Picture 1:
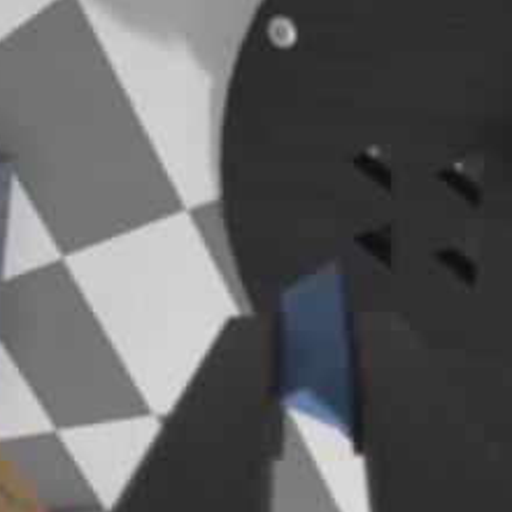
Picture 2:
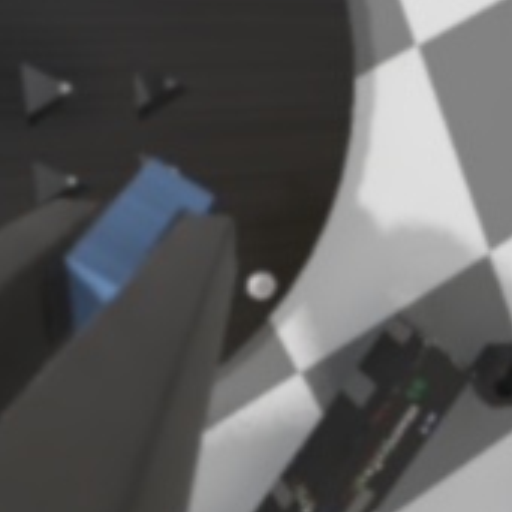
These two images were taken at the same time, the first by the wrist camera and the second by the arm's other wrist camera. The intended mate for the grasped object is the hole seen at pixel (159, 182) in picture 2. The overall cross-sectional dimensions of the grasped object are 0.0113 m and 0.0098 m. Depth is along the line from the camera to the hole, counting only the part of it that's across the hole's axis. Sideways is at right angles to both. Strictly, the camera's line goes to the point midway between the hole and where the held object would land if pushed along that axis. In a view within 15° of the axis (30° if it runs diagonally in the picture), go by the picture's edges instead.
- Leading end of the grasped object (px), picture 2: [174, 192]
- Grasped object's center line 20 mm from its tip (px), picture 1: [322, 341]
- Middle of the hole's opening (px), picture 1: [377, 165]
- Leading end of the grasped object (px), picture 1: [319, 290]
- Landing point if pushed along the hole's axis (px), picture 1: [409, 214]
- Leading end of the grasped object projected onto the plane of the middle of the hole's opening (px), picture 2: [117, 135]
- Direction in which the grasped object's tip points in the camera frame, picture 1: [-0.09, -0.46, 0.88]
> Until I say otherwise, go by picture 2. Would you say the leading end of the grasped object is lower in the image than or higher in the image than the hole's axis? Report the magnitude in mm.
10.6 mm higher
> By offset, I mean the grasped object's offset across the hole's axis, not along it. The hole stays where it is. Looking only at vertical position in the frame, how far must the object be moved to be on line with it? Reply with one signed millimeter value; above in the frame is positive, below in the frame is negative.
-10.6 mm
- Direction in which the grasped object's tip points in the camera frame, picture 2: [0.03, -0.52, 0.86]
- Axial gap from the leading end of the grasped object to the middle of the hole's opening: 37.9 mm
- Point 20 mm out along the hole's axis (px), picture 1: [330, 196]
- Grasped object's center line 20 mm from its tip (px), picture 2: [137, 242]
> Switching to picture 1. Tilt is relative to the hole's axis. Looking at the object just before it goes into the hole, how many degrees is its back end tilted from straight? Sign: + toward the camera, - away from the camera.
+28°
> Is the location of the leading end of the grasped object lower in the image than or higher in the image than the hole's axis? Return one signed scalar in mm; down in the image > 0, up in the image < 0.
12.5
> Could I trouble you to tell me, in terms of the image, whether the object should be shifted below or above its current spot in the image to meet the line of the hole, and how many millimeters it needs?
Above, 12.5 mm
